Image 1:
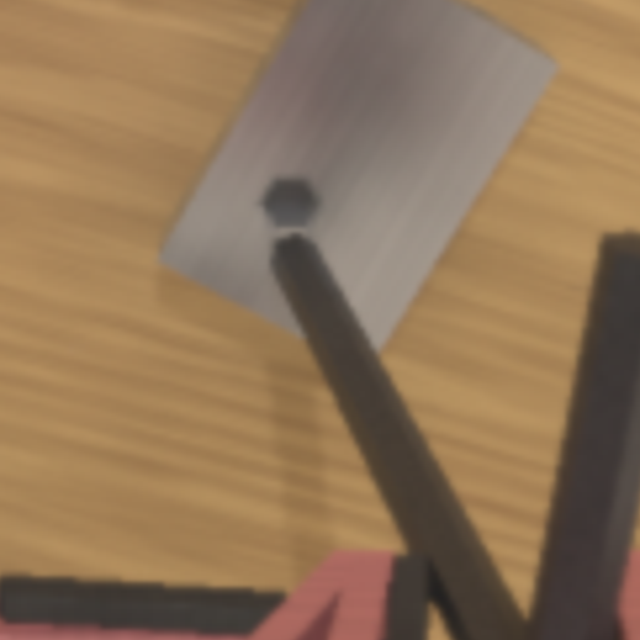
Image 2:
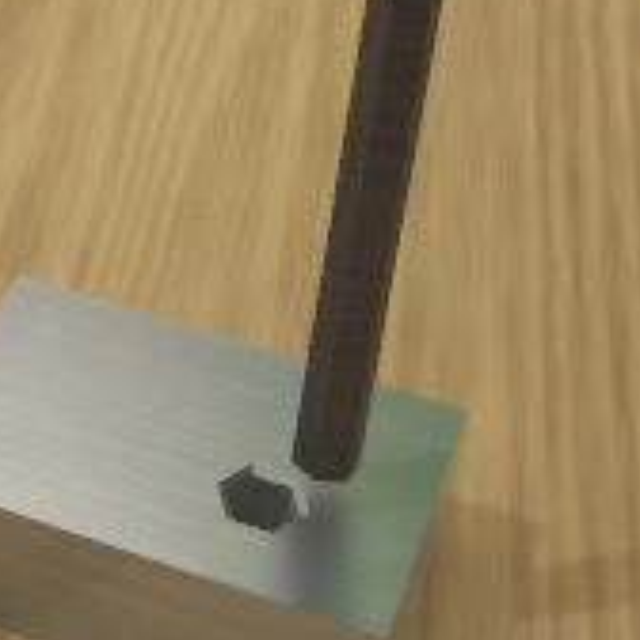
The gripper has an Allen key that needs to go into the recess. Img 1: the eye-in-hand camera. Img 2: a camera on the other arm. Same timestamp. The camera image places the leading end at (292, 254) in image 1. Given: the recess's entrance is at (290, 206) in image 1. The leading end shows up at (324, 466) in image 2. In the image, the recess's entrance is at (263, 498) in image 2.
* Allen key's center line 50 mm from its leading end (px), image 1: (410, 481)
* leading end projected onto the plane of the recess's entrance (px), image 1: (292, 247)
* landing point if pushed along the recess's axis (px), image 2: (320, 492)
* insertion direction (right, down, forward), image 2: [-0.06, 0.85, 0.52]
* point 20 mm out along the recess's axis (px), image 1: (294, 263)
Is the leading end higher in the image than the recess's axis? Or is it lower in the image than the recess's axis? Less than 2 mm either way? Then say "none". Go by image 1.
lower
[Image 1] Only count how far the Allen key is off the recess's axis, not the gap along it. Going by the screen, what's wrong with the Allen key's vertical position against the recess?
It's low
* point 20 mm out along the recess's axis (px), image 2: (296, 272)
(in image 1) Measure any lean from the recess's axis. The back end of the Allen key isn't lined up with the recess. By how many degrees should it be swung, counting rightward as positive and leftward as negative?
-8.5°
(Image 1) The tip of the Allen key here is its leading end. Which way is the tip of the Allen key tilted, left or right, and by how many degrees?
Left, 8.5 degrees
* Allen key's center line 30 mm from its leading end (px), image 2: (392, 71)
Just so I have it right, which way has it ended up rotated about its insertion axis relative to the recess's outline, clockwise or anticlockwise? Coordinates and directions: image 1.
Anticlockwise
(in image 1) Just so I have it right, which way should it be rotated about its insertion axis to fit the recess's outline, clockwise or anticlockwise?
Clockwise
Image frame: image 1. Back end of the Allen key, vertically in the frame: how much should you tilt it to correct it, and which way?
3.7°, up
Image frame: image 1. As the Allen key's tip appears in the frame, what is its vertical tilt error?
Tip tilted up
